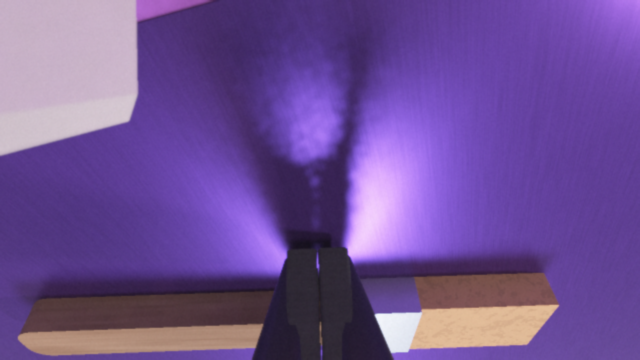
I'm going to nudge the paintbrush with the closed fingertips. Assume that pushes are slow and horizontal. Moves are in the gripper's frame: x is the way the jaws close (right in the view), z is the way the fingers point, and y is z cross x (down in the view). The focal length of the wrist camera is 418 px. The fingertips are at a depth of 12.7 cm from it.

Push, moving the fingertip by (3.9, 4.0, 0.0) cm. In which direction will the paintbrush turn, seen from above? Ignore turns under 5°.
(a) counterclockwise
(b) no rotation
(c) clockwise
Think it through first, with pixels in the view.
The push goes from (317, 263) to (425, 319).
In the view, it goes mostly right.
The center of mass is at (316, 318). Projected to the push's height, it's at (316, 313).
The push's line passes above the center of mass.
Pushing right, above the center of mass, turns it clockwise.
Answer: c

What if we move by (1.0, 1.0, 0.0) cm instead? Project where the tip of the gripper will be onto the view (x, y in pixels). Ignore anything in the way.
(349, 280)
